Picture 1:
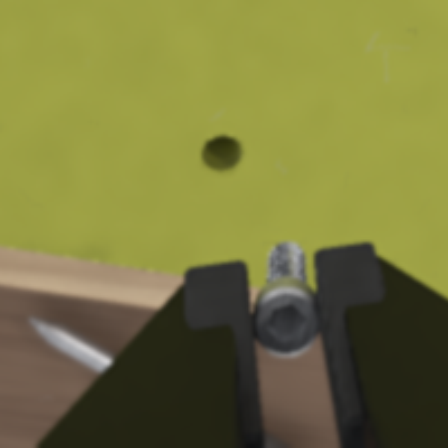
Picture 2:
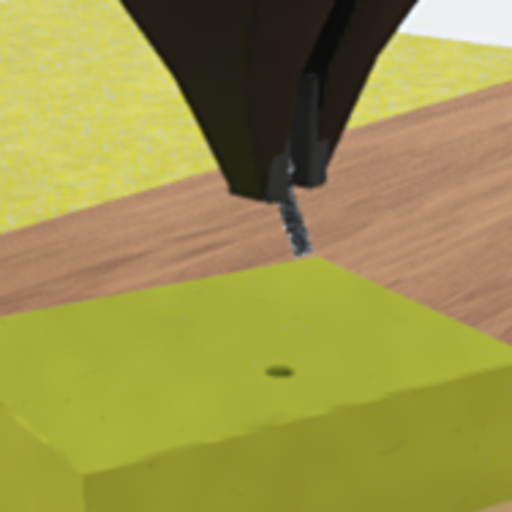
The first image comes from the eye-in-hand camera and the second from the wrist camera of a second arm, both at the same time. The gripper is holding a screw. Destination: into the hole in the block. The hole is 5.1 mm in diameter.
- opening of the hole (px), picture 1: [222, 155]
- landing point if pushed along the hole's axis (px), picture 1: [271, 152]
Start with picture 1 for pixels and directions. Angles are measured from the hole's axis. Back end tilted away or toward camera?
toward
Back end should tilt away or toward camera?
away
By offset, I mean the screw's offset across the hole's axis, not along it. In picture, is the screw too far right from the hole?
Yes
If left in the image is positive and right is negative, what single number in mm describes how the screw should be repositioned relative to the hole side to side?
+6.0 mm
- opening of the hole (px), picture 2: [281, 371]
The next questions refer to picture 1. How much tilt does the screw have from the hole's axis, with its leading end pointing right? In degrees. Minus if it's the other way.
+3.6
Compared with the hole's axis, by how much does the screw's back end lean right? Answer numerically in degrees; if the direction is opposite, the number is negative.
-3.6
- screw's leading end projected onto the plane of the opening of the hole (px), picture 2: [301, 361]
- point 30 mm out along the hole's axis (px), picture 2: [283, 211]
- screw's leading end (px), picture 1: [286, 259]
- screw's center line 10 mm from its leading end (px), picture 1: [286, 291]
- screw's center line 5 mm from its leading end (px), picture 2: [295, 228]
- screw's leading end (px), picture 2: [304, 254]
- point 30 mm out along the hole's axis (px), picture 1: [234, 325]
